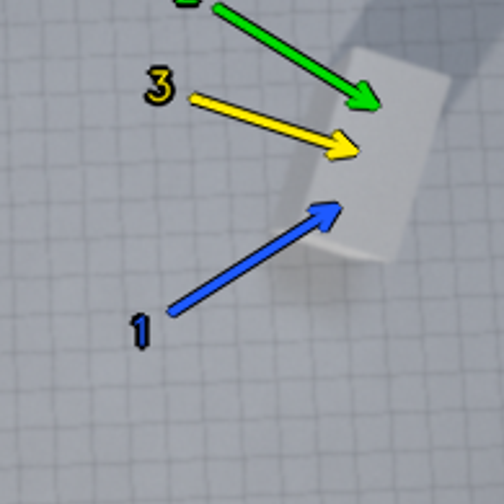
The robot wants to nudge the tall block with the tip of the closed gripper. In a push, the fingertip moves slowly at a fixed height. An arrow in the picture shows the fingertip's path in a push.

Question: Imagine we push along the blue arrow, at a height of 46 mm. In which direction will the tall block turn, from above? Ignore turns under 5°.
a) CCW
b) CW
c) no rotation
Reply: a

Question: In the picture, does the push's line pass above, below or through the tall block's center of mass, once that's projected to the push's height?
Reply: Below it

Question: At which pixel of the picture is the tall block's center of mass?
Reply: (350, 161)
